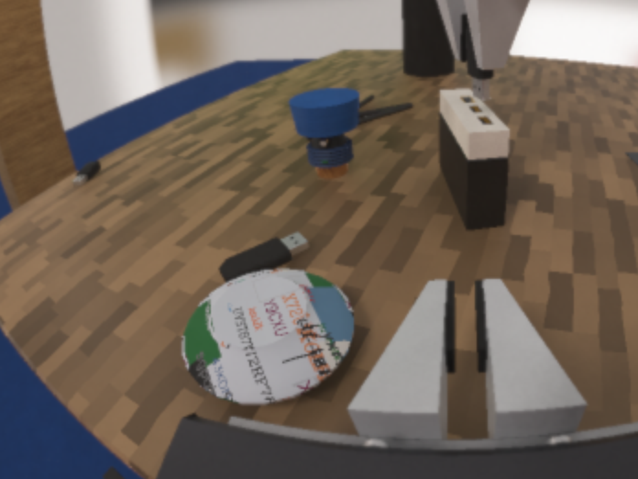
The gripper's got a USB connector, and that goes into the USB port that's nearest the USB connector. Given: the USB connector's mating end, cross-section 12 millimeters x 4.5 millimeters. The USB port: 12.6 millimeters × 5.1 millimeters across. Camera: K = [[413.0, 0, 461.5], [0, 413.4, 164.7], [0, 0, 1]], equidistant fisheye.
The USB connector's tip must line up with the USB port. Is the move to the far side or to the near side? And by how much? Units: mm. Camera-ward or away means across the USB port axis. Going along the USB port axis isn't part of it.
Unclear from this view: probably between 10.0 mm to the near side and 3.0 mm to the far side. I'd look again from closer, or from another side.
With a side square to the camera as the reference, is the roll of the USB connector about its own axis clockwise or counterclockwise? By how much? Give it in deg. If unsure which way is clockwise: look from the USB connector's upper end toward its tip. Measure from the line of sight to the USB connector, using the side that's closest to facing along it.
Unclear from this view: somewhere between 8° counterclockwise and 47° counterclockwise. I'd look again from closer, or from another side.
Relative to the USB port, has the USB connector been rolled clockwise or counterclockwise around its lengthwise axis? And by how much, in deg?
Can't tell exactly from this view: probably between 14° clockwise and 25° counterclockwise. A closer look or another angle would help.
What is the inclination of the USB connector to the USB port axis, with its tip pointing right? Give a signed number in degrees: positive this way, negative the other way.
3
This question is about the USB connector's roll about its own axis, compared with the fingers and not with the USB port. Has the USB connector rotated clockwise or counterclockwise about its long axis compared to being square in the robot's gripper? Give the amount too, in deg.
Unclear from this view: somewhere between 17° clockwise and 21° counterclockwise. A closer look or another angle would help.
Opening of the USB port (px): (485, 120)
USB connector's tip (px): (481, 97)
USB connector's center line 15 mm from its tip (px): (480, 70)
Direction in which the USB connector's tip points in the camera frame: [0.05, 0.89, 0.44]
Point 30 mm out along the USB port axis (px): (486, 65)
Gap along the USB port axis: 10.8 mm
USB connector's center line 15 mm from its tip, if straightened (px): (481, 70)
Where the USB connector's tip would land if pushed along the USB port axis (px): (480, 116)
